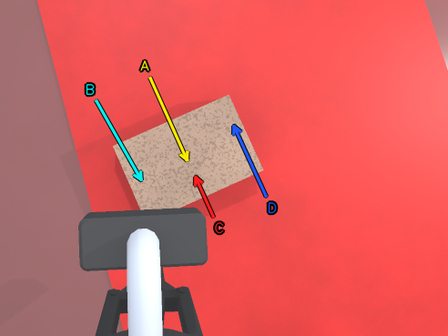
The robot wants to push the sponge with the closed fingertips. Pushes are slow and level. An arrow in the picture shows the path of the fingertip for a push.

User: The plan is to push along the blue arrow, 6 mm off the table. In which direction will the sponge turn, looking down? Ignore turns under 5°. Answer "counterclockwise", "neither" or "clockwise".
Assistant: counterclockwise

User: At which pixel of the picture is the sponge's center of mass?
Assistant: [186, 157]

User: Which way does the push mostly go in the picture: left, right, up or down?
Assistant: up

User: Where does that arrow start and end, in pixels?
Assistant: From [266, 196] to [233, 126]
